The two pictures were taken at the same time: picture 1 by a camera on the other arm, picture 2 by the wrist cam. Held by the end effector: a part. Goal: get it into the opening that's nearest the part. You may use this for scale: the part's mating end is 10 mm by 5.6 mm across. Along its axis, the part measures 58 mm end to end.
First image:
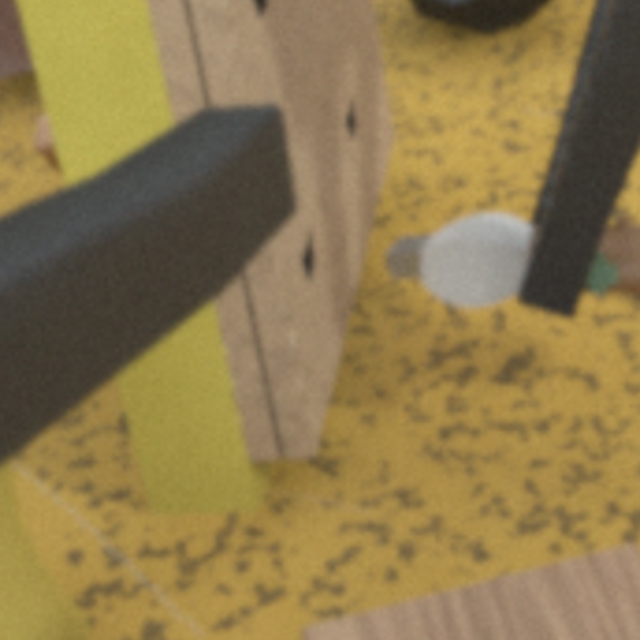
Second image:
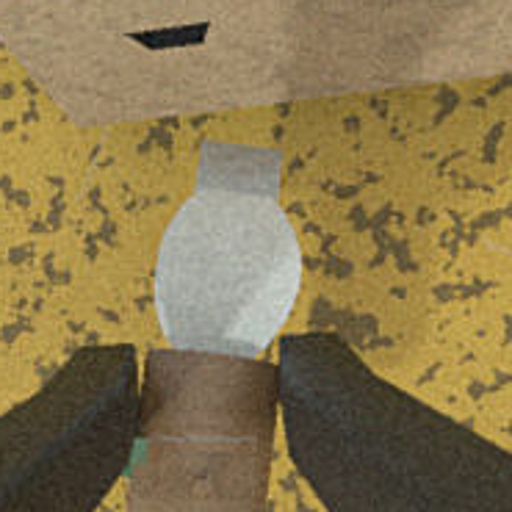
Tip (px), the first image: [394, 259]
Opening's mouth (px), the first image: [309, 259]
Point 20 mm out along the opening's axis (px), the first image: [422, 253]
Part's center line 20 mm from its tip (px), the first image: [502, 259]
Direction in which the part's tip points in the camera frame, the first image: [-0.98, 0.01, 0.19]
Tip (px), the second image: [240, 151]
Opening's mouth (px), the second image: [172, 37]
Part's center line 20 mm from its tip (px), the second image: [220, 308]
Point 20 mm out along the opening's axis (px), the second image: [178, 197]
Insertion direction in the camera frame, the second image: [-0.03, -1.00, 0.07]
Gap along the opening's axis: 13.6 mm
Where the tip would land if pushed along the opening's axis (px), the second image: [235, 46]
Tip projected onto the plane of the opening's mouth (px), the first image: [320, 263]

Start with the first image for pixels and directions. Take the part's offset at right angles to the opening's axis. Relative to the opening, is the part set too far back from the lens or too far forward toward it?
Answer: Too far back from the lens, 8.7 mm.

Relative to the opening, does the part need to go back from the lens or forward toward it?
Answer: Forward toward the lens, 8.7 mm.

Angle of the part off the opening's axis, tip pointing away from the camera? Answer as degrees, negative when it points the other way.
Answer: 9

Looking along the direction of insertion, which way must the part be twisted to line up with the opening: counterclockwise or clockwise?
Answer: counterclockwise

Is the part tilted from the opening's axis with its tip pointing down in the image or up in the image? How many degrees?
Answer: Up, 3°

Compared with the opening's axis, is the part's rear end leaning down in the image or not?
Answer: Yes

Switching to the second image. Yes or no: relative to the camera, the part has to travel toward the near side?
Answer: Yes

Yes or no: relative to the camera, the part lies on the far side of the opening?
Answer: Yes
